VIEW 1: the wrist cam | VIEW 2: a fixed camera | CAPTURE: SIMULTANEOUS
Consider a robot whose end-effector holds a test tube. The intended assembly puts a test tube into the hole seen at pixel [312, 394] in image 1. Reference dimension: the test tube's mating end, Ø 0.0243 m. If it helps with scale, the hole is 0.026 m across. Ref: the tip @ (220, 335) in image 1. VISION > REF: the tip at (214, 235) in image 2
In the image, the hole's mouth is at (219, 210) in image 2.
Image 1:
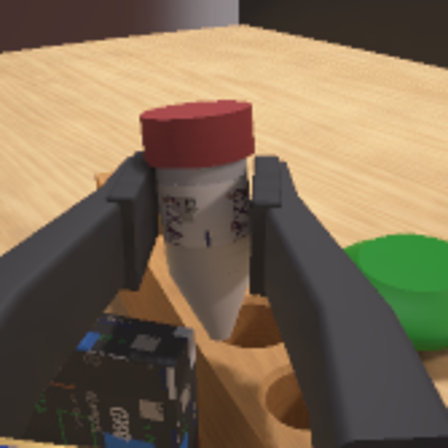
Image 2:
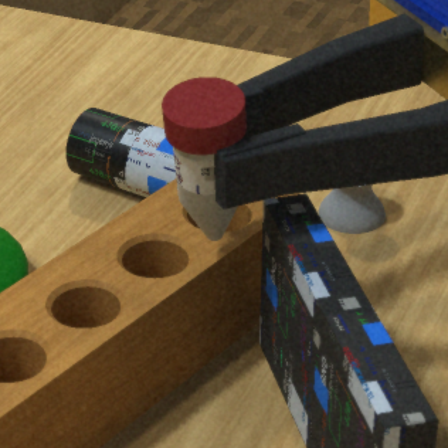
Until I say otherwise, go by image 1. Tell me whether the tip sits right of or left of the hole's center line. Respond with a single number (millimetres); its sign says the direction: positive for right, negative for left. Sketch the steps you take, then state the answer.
Tip at (220, 335), hole at (312, 394)
Gap along the axis ≈ 8.6 mm
Pushed straight in, it lands at (220, 359)
Its miss has a component of 93.4 px left
Scale that way ≈ 3.55 px/mm
Offset = 93.4 / 3.55 = 26.3 mm
=> -26.3
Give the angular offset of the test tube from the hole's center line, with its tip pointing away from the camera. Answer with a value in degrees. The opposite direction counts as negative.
-7
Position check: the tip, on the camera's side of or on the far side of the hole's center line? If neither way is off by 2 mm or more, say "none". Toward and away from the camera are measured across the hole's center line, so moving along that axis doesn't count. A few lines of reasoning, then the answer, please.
Image 1: tip at (220, 335), hole at (312, 394)
Image 2: tip at (214, 235), hole at (219, 210)
Let g be the gap along the axis, d the offset away from image 1's camera, and s the offset to the right in image 1
s ≈ -26.3 mm
In image 1 it looks 14.2 mm out along the axis: 0.76 g + 0.65 d + 0.06 s = 14.2
In image 2 it looks -9.5 mm out along the axis: 0.83 g - 0.24 d + 0.5 s = -9.5
Solving: g = 8.5 mm, d = 14.3 mm
=> far side
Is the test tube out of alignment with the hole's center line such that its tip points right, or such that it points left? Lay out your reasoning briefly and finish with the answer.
Tip at (220, 335)
50 mm back along its center line: (201, 165)
If it were straight, that would be at (219, 172)
The difference has a component of 21.0 px left
At about 3.86 px/mm, that's 21.0 / 3.86 = 5.4 mm
Its top leans asin(5.4 / 50) = 6° that way, so its tip points right
=> right
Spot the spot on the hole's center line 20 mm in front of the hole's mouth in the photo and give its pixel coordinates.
(317, 335)
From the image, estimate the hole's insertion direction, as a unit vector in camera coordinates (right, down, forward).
[-0.03, 0.95, 0.30]
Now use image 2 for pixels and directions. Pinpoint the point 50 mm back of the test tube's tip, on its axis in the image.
(205, 134)
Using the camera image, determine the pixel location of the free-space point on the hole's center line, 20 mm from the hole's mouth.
(219, 168)
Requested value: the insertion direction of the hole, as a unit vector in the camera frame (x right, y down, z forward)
[0.07, 0.83, 0.55]
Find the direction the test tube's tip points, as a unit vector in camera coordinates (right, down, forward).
[0.15, 0.74, 0.65]
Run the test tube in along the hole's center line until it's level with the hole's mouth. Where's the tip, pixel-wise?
(214, 254)
